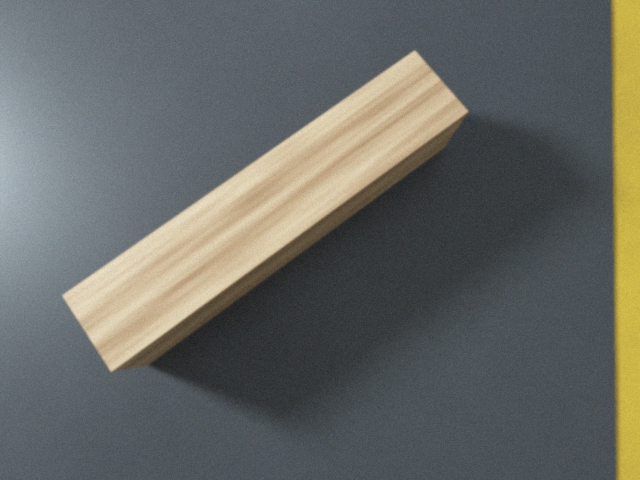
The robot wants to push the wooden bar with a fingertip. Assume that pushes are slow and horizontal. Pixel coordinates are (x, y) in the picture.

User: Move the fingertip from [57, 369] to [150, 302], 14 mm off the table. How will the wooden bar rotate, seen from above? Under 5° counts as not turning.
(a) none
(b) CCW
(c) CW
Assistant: a
